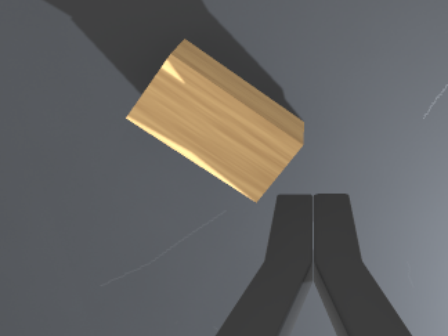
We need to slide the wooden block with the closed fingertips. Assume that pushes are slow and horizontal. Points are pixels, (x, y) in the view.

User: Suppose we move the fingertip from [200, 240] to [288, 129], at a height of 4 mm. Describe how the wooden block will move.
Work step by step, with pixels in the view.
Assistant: In the view, it goes mostly up.
The center of mass is at [220, 120]. Projected to the push's height, it's at [222, 115].
The push's line passes right of the center of mass.
Pushing up, right of the center of mass, turns it counterclockwise.
Answer: It slides, and turns counterclockwise by about 50° (seen from above).
